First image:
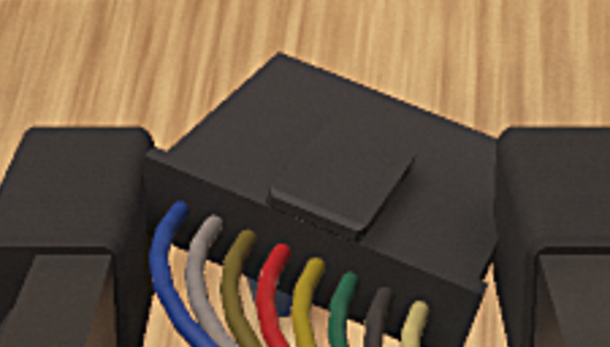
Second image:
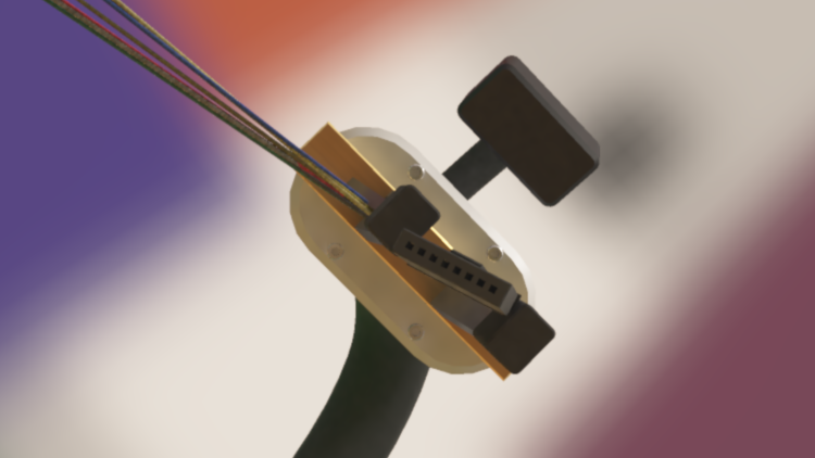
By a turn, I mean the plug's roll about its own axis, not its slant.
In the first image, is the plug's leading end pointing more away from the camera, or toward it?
Away
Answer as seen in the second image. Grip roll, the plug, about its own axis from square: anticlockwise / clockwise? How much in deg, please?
Anticlockwise, 18 degrees
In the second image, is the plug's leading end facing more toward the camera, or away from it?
Toward
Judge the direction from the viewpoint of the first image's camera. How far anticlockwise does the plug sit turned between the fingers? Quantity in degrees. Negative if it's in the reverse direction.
-18
